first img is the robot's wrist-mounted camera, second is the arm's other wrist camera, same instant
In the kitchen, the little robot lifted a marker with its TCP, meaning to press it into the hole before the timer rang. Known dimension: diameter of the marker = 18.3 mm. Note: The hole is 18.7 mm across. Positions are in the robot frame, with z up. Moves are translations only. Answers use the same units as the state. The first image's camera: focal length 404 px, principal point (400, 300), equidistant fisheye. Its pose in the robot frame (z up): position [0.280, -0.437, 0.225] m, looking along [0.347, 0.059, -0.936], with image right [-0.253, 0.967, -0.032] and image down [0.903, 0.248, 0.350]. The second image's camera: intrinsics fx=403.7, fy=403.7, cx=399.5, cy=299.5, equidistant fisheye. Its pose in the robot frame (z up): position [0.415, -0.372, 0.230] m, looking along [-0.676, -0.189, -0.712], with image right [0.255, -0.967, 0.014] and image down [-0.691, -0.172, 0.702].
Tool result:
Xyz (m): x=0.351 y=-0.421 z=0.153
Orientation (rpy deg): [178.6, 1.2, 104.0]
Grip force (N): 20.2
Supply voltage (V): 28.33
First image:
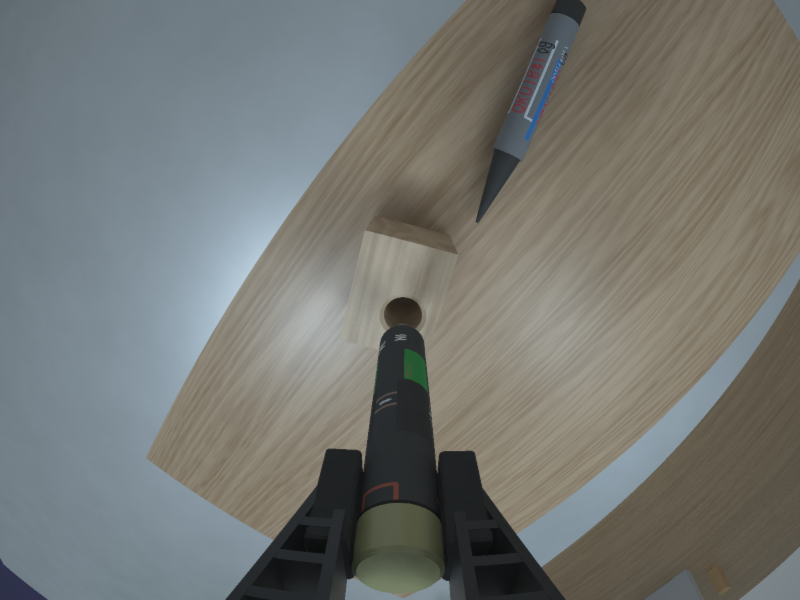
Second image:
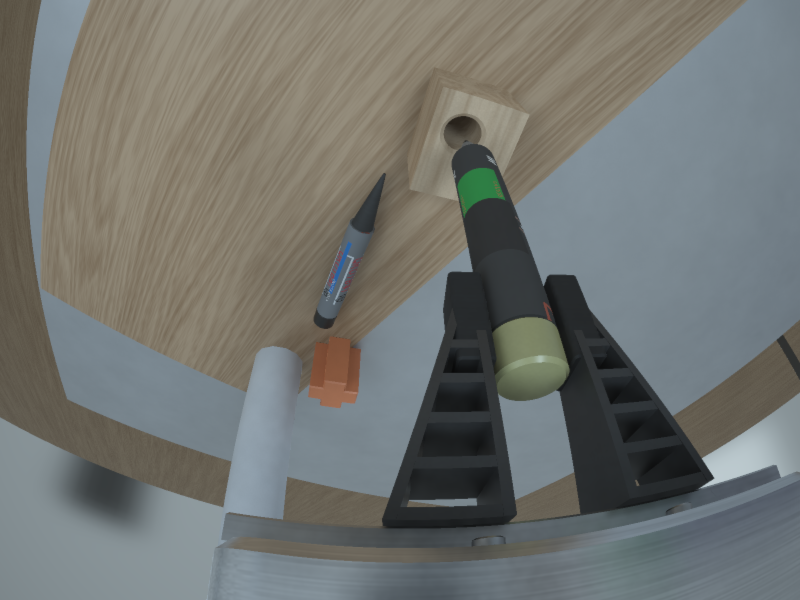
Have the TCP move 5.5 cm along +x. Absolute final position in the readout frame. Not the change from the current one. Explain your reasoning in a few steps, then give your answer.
Now at x=0.351 y=-0.421 z=0.153
Move by x=0.055 y=0.000 z=0.000
x: 0.351 + 0.055 = 0.406
y: -0.421 + 0.000 = -0.421
z: 0.153 + 0.000 = 0.153
So: x=0.406 y=-0.421 z=0.153
